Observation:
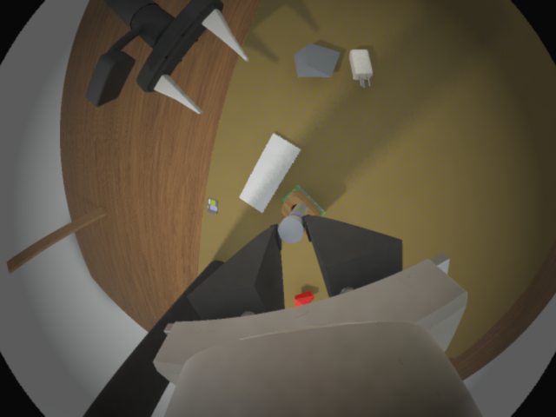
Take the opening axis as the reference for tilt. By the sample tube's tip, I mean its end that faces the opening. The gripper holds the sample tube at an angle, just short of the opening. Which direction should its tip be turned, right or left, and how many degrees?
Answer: Left, 2.6 degrees

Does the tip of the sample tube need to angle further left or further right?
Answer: Further left

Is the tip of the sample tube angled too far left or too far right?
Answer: Too far right

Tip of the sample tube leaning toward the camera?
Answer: No

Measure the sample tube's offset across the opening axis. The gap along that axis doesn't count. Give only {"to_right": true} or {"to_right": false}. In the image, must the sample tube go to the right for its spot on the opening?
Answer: {"to_right": false}

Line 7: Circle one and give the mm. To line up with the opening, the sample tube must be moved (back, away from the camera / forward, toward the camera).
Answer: Back, away from the camera, 7.2 mm

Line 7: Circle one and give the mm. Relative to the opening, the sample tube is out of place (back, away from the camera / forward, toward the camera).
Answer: Forward, toward the camera, 7.2 mm
